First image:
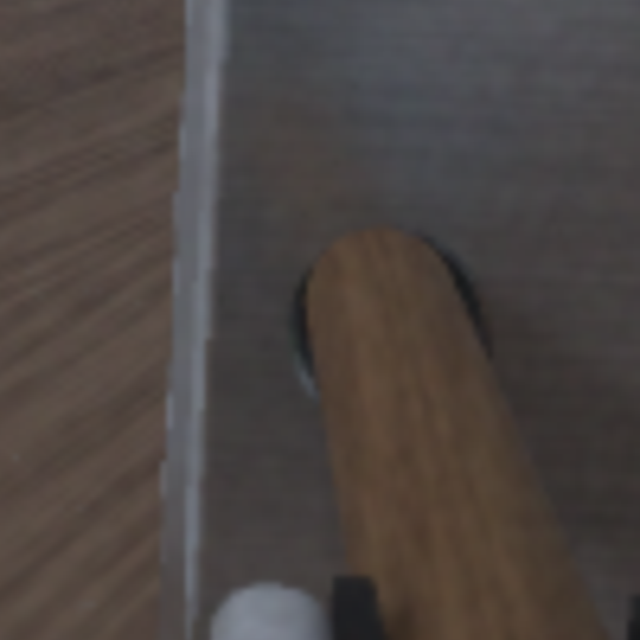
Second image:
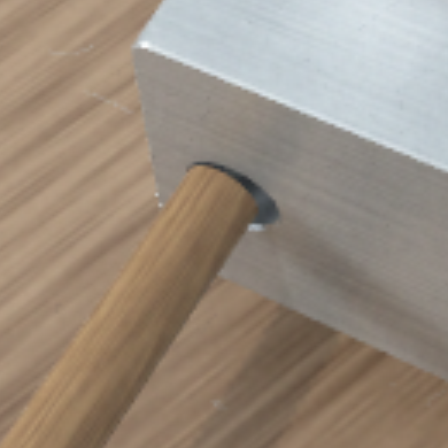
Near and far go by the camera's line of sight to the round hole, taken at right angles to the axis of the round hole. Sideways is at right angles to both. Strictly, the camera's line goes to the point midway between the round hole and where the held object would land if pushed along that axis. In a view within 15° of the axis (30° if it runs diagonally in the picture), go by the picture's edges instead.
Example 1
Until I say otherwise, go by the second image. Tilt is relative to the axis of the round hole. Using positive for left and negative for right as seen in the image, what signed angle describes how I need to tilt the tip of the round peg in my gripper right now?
2°
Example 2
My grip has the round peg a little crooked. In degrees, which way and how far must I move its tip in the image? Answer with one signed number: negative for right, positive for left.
2°
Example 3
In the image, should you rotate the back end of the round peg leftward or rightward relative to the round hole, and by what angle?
Rightward, 2°
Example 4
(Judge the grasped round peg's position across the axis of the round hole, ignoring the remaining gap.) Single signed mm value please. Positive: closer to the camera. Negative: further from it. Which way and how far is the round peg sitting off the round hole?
2
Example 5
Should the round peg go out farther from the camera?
Yes
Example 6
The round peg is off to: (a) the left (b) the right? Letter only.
a
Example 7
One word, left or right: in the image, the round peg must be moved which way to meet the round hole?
right
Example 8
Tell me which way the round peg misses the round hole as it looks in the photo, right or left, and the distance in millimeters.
Left, 2 millimeters
